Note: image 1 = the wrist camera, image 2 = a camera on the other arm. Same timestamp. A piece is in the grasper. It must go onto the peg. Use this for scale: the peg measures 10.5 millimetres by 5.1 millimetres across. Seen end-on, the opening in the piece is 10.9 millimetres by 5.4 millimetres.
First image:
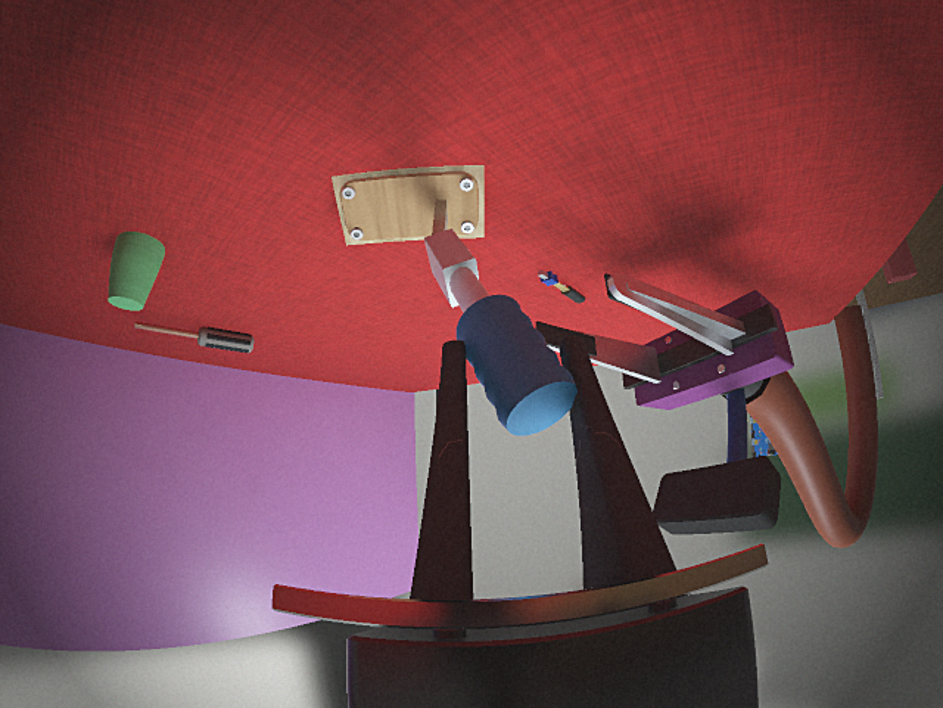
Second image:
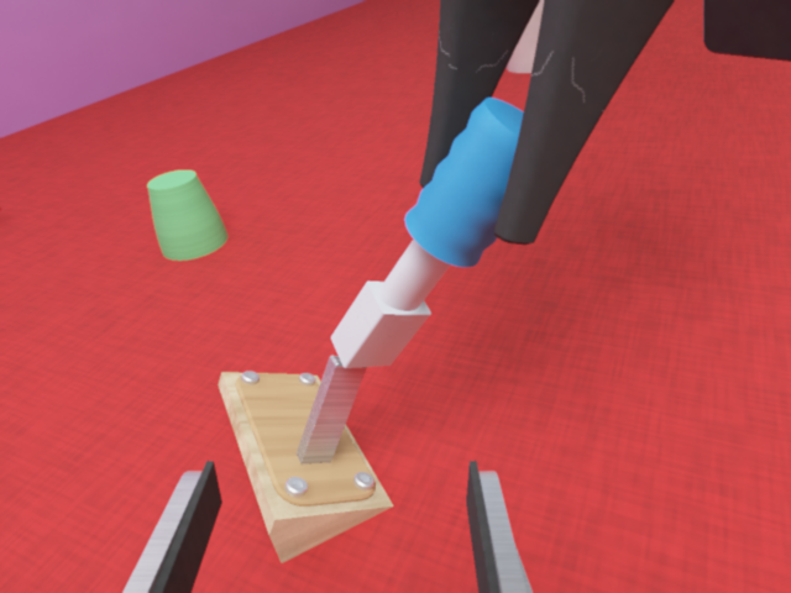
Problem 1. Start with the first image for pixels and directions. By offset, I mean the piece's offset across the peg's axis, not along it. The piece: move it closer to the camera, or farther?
Farther

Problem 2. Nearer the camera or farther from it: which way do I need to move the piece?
Farther from it.

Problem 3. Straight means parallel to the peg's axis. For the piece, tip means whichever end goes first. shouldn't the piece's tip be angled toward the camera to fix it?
yes

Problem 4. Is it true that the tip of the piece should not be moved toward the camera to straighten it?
No

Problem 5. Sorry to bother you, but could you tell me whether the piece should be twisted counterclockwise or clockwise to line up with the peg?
Clockwise

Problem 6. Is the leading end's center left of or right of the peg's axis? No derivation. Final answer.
Right

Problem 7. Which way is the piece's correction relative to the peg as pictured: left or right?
Left

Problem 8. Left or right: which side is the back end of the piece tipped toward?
Right

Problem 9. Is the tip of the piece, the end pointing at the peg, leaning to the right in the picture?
No

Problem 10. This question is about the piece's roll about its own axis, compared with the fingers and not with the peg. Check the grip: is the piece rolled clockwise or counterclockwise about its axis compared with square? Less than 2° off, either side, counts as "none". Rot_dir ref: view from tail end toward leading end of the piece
Counterclockwise

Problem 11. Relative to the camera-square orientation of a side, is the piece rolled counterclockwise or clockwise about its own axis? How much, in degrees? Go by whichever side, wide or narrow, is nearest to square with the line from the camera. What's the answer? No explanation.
17° clockwise
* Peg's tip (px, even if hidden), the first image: (438, 249)
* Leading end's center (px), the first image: (441, 251)
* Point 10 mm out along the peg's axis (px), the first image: (437, 263)
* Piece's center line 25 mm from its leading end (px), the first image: (464, 286)
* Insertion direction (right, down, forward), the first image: [-0.03, -0.74, 0.67]
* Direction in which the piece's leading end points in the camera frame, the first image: [-0.36, -0.67, 0.65]
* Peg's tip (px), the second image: (349, 360)
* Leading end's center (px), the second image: (361, 351)
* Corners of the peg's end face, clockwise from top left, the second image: (331, 354), (360, 356), (367, 365), (336, 363)
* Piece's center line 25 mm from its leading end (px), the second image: (402, 294)
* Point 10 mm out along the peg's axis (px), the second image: (359, 331)
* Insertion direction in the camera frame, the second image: [-0.33, 0.88, 0.34]
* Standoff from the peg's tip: 4 mm
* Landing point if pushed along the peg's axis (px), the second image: (356, 363)
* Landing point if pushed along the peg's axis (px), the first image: (442, 245)
